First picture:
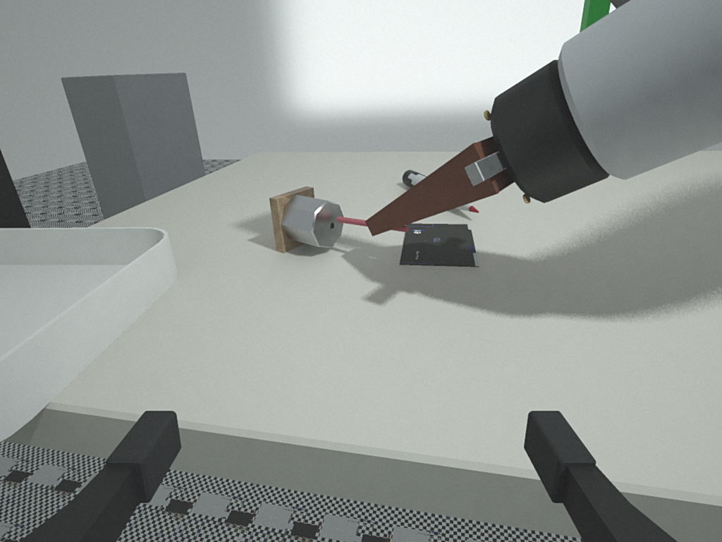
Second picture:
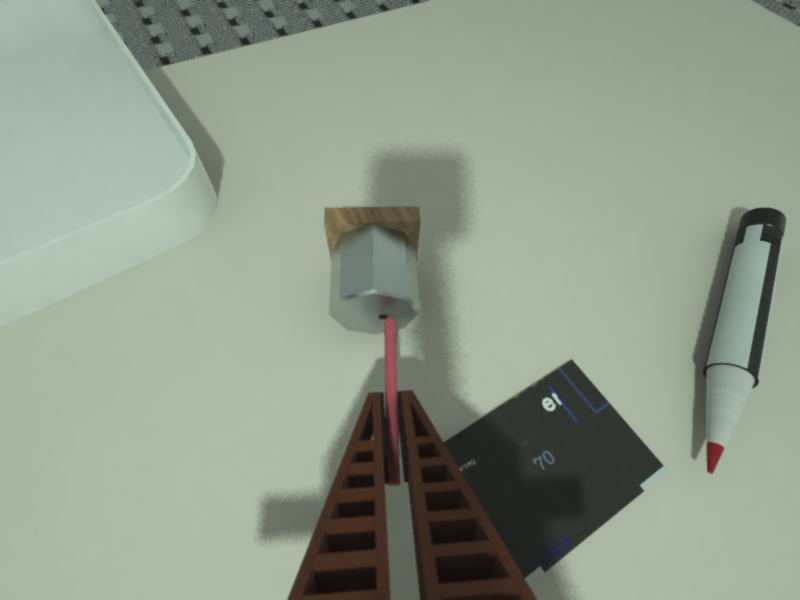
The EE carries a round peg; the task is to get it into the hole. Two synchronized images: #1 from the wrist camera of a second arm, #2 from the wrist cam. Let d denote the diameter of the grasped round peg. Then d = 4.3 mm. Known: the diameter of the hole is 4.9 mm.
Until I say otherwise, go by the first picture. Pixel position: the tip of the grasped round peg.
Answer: (337, 219)

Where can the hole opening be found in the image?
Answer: (332, 225)

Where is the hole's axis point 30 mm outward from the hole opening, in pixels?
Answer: (365, 233)

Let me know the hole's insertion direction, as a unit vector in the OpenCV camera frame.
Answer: [-0.79, -0.23, 0.57]

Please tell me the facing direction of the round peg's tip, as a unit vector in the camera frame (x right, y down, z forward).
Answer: [-0.78, -0.18, 0.60]

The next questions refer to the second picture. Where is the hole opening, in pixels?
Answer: (383, 317)

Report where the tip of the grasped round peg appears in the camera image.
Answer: (389, 318)

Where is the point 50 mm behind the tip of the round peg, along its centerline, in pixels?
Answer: (392, 448)

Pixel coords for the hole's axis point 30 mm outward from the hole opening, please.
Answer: (385, 389)

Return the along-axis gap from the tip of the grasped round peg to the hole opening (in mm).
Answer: 3.0 mm

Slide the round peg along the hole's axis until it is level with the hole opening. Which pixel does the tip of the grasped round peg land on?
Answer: (389, 311)

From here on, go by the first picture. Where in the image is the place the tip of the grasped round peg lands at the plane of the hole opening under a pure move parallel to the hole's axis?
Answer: (334, 218)

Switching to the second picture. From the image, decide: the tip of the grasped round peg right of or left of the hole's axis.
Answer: Right

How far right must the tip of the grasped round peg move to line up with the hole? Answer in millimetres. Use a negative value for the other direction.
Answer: -2.3

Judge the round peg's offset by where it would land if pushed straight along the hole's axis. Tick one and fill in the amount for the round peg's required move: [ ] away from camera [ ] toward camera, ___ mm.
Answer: Away from camera, 5.0 mm

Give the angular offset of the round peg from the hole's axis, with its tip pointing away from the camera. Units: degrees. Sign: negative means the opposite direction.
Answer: 3.9

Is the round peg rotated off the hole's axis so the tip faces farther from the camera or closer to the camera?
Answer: Farther

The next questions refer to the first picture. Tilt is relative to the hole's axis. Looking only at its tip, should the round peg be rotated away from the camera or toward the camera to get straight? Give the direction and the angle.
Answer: Toward the camera, 2.3°
